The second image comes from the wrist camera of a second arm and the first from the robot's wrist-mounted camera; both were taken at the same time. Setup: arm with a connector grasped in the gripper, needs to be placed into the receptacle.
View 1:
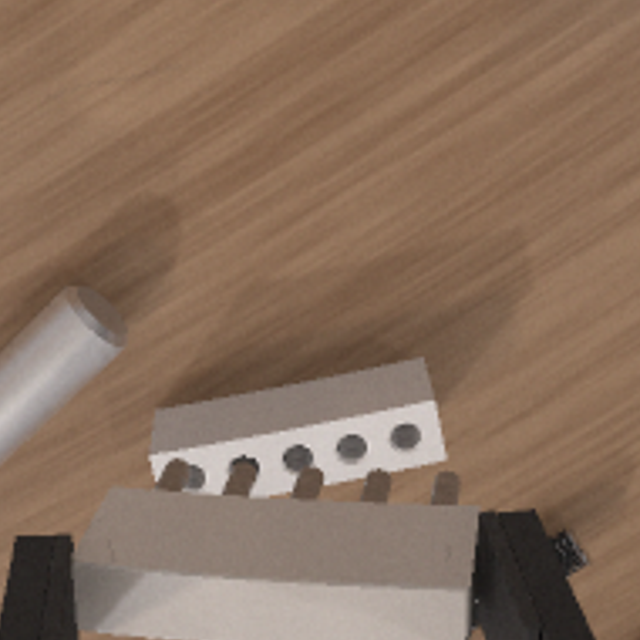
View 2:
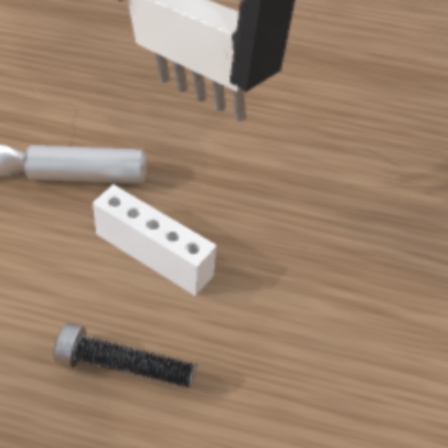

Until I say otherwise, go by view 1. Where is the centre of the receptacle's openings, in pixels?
[298, 459]
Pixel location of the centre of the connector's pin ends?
[311, 477]
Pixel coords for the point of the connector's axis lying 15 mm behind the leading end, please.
[290, 541]
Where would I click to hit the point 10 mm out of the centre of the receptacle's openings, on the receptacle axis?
[300, 490]
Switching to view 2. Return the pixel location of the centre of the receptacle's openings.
[153, 223]
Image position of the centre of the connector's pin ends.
[201, 98]
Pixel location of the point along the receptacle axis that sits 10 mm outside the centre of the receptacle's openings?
[152, 203]
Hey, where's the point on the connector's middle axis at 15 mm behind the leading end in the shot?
[194, 52]
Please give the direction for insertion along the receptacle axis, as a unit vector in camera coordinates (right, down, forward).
[-0.05, 0.65, 0.76]
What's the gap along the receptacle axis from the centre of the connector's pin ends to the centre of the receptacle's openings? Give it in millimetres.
42.3 mm
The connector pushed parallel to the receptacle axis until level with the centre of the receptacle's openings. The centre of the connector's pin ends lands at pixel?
[196, 195]
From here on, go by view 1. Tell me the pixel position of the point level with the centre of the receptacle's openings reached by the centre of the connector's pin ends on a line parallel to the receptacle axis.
[300, 344]
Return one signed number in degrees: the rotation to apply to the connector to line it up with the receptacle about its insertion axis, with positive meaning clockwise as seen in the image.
-10
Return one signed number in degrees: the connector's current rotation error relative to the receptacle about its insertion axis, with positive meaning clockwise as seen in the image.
10
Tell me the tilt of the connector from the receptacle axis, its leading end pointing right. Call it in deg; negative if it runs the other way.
11
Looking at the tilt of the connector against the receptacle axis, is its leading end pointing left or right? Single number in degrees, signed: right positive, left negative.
11
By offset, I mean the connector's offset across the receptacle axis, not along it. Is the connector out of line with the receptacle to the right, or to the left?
right
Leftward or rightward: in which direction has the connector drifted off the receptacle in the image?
Rightward
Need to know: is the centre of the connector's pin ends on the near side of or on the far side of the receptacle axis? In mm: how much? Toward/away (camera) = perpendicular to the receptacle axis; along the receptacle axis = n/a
18.7 mm to the near side
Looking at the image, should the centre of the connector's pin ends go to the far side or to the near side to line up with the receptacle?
Far side
